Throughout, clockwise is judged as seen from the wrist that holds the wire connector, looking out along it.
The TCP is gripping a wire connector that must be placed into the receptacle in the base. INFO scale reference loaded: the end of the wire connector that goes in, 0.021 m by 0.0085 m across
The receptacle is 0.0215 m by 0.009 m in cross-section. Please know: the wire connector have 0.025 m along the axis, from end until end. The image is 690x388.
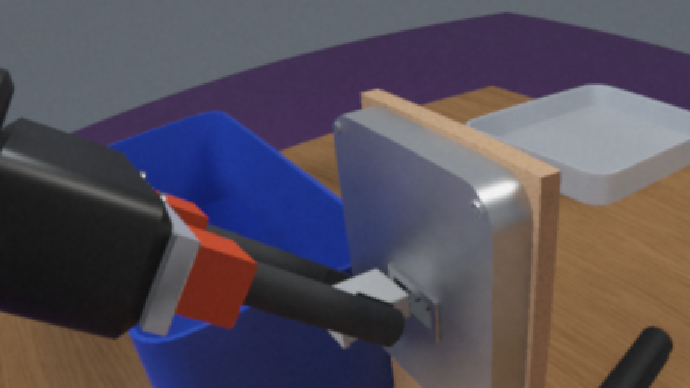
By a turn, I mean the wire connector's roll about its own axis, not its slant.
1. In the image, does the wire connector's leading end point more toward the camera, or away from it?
Away

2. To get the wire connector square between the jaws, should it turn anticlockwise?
Yes
